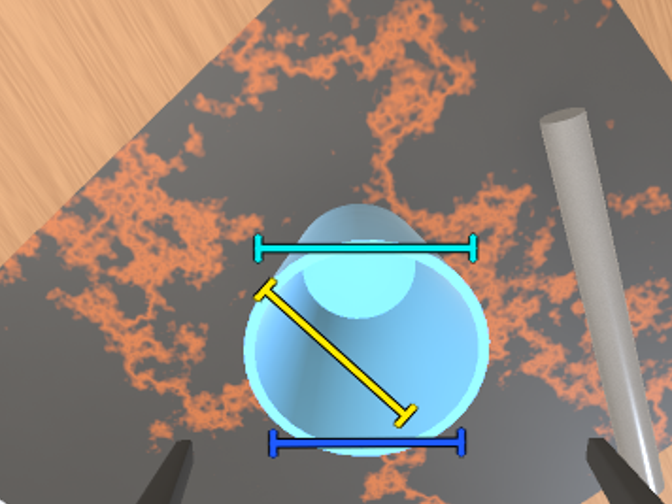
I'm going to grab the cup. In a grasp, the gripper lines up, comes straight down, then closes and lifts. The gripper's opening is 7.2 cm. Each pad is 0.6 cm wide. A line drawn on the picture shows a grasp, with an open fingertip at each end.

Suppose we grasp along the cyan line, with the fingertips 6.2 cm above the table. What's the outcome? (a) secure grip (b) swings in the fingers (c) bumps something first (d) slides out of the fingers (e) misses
d
